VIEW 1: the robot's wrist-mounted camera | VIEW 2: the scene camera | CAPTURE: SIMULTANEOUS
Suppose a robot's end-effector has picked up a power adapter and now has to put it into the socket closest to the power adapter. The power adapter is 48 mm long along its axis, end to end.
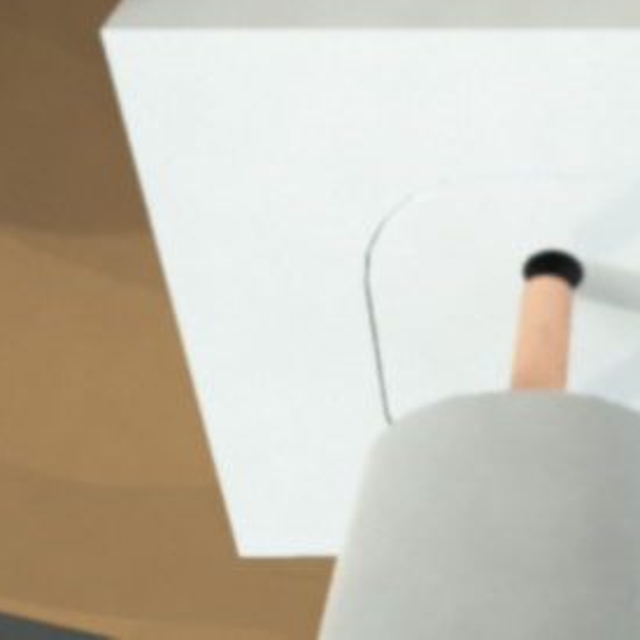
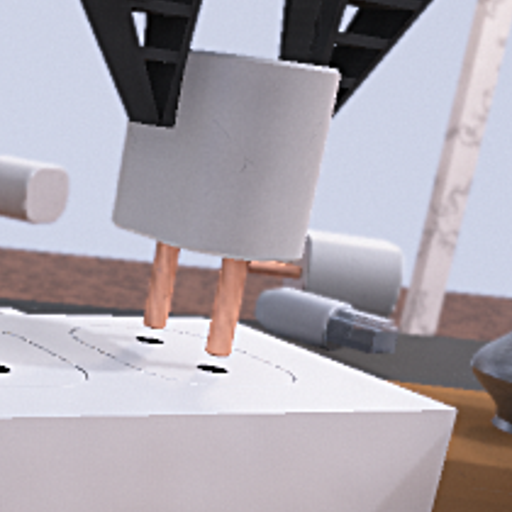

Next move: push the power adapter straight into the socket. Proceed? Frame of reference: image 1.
Yes. It's lined up and straight, so guide it straight in.
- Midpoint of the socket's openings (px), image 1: (557, 352)
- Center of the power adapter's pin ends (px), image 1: (551, 373)
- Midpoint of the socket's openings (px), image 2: (179, 354)
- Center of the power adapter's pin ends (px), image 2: (184, 340)
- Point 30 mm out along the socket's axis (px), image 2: (211, 183)
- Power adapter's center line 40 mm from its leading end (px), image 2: (227, 108)
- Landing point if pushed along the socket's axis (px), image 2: (181, 354)
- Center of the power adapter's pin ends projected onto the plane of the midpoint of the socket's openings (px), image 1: (553, 351)
